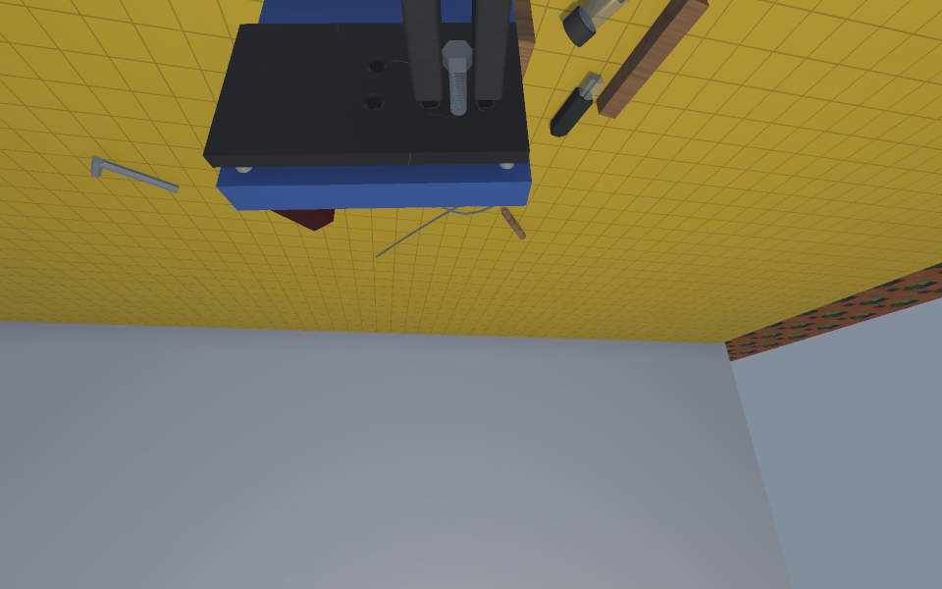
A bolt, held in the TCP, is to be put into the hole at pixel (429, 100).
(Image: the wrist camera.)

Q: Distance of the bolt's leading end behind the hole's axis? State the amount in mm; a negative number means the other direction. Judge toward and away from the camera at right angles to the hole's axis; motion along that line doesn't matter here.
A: -4.6

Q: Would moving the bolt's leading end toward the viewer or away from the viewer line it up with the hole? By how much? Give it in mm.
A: 4.6 mm away

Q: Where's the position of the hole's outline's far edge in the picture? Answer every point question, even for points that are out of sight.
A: [429, 94]

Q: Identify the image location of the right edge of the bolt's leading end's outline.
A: [466, 109]

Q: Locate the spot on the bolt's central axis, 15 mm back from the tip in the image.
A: [457, 66]

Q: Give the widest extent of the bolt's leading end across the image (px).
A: 15

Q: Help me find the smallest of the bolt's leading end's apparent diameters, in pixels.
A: 12

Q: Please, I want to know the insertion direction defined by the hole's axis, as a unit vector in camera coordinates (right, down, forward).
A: [-0.01, 0.39, 0.92]

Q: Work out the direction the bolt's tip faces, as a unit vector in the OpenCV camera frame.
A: [-0.01, 0.39, 0.92]

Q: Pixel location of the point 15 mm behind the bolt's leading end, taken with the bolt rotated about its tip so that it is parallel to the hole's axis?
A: [457, 66]

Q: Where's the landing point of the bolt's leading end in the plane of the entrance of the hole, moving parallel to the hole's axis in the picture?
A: [458, 110]
